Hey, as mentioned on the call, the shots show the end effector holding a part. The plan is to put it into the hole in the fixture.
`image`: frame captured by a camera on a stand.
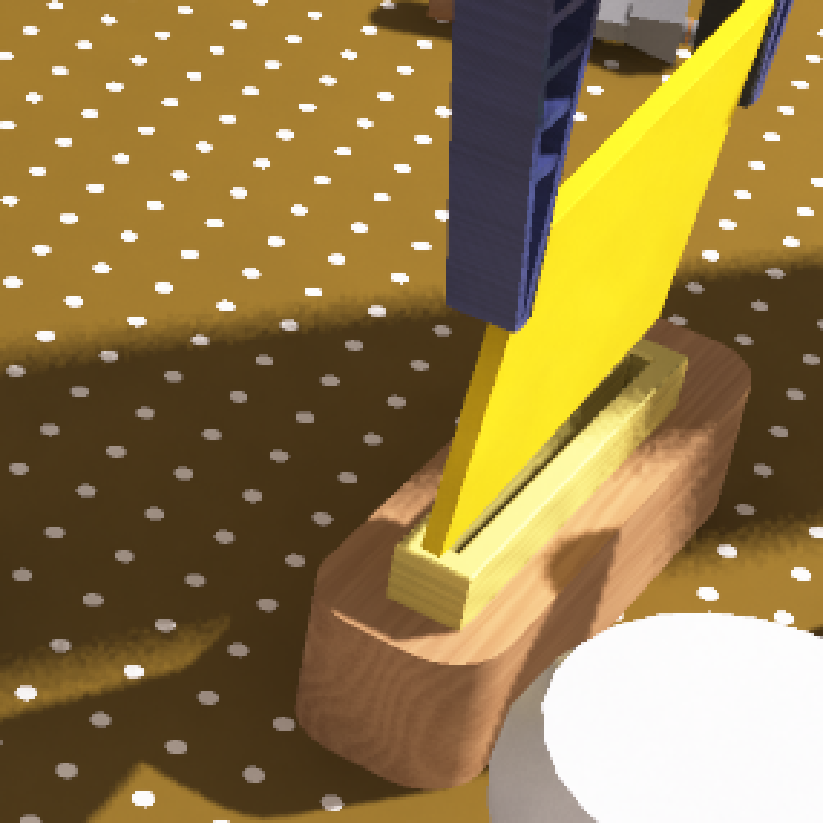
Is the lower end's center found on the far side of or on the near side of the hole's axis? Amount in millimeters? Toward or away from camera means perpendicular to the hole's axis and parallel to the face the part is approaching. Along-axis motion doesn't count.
26 mm to the near side
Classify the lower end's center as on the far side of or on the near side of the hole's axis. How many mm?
26 mm to the near side
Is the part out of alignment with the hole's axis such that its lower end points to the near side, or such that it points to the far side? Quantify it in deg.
8 degrees to the far side
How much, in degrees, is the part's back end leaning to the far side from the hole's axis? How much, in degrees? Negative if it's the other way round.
-8
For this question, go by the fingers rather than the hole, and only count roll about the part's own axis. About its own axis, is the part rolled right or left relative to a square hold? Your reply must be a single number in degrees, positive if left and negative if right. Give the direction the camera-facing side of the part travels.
+1
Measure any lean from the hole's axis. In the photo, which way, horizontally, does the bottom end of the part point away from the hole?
Left
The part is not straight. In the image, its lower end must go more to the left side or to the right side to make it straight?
right
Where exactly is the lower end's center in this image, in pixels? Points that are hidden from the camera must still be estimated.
[544, 428]
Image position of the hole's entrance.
[549, 445]
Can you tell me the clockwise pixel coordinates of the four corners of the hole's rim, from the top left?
[438, 541], [632, 349], [651, 357], [458, 551]
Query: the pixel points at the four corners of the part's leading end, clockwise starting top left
[639, 309], [658, 319], [439, 559], [420, 548]
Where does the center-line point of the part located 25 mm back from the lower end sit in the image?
[585, 307]
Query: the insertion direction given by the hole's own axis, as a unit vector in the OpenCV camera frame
[-0.05, 0.76, 0.65]
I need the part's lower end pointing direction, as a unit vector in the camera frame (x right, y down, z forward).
[-0.09, 0.65, 0.76]
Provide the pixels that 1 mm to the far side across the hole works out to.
3.6
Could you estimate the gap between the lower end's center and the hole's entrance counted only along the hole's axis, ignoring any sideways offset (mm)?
22
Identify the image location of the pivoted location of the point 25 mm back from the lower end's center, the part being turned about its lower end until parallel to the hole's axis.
[575, 289]
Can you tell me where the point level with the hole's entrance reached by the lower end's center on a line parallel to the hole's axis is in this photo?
[519, 540]
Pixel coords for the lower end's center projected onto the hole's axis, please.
[574, 335]
